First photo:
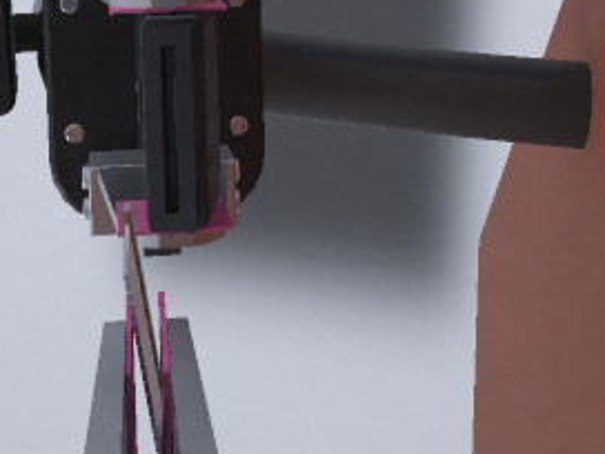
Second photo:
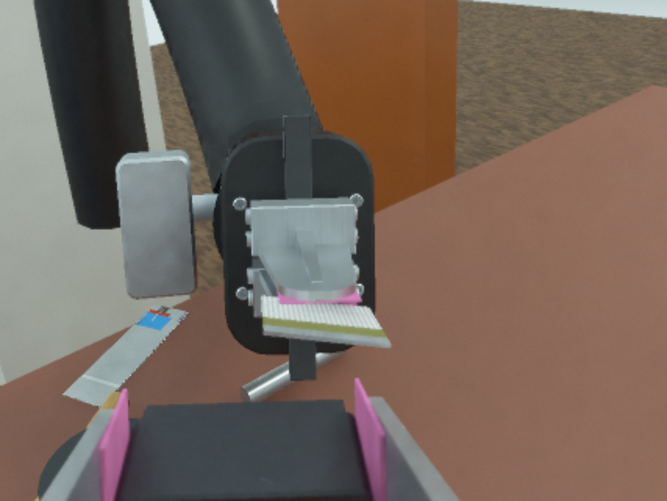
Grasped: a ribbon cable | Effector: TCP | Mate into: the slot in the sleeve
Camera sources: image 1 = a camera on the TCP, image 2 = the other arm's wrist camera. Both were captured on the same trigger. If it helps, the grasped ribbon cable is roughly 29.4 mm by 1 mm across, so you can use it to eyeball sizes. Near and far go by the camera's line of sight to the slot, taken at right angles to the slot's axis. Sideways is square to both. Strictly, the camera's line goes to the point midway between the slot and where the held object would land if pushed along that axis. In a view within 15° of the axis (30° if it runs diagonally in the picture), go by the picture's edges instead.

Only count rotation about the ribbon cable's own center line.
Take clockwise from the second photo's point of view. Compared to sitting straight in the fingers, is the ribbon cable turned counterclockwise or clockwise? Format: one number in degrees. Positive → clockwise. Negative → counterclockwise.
+8

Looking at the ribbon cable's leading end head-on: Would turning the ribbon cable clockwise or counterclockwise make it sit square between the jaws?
Counterclockwise

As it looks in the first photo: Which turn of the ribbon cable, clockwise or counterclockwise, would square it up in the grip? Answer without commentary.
Clockwise
